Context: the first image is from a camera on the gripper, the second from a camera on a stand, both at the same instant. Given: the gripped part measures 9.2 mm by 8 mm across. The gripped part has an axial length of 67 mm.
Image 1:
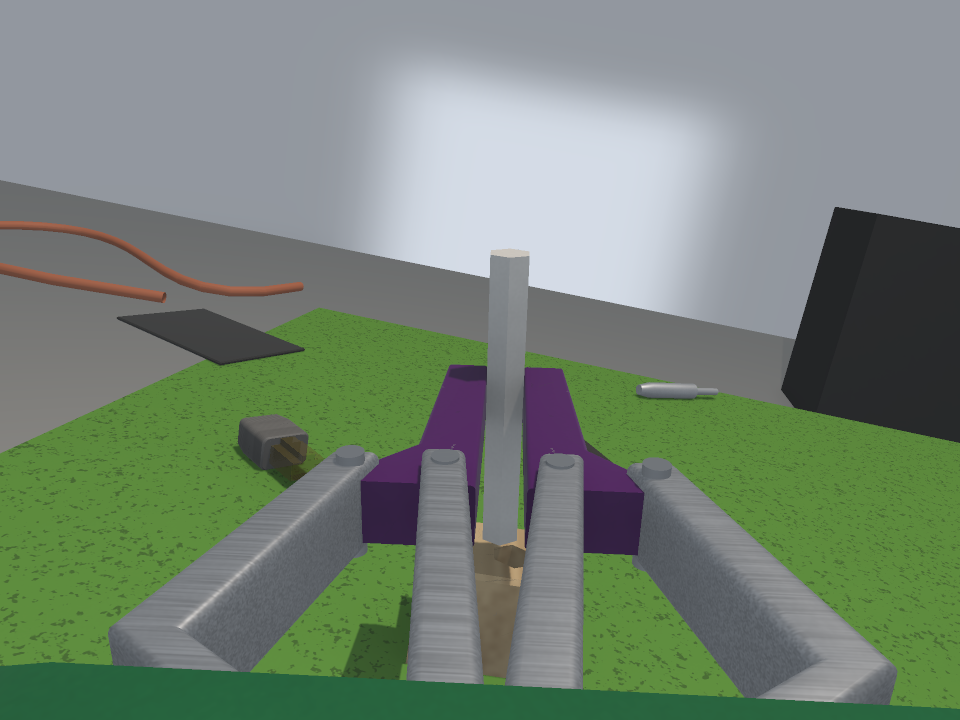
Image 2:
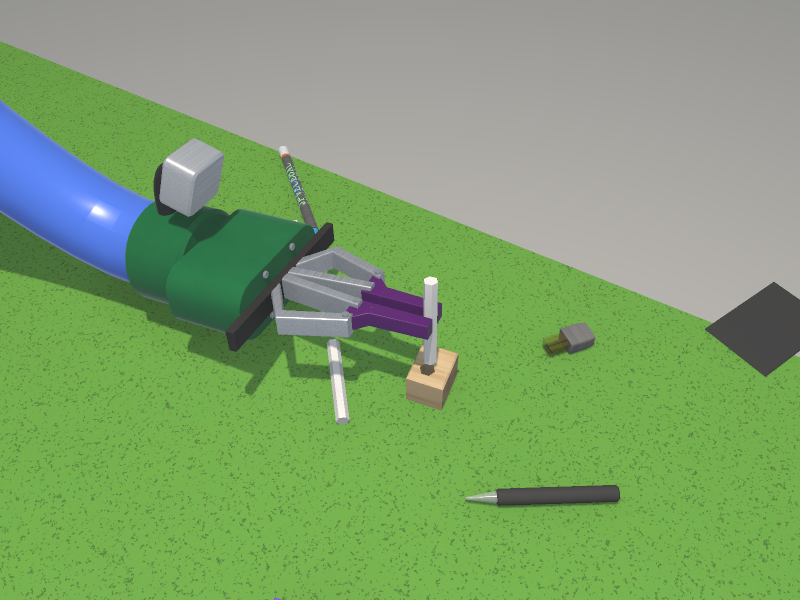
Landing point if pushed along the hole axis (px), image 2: [429, 364]
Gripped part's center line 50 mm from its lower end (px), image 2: [430, 302]
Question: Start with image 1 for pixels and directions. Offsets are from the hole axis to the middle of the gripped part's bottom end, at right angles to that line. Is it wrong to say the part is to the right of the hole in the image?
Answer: Yes
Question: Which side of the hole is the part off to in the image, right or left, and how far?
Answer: Left, 4.1 mm
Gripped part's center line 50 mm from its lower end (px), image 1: [507, 332]
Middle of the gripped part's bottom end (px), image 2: [429, 360]
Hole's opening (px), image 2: [427, 369]
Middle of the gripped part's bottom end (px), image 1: [499, 534]
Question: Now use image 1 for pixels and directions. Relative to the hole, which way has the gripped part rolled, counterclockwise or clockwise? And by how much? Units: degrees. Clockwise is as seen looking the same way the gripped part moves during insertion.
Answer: Clockwise, 2 degrees
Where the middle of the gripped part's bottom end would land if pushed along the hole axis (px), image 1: [496, 553]
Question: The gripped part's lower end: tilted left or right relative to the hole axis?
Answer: Right
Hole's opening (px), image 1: [513, 556]
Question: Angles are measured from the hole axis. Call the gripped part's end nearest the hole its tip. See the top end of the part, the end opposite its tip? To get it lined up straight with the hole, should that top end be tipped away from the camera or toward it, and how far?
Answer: Away from the camera, 5 degrees.
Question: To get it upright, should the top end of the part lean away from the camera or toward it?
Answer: away
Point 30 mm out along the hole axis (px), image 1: [537, 439]
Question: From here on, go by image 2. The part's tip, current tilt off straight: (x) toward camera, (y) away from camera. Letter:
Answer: x
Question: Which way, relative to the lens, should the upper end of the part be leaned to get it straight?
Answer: Toward the lens
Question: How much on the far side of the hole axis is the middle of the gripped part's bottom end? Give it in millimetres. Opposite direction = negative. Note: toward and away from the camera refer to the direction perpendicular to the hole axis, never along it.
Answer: 3.9
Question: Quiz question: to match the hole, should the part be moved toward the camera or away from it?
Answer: Toward it
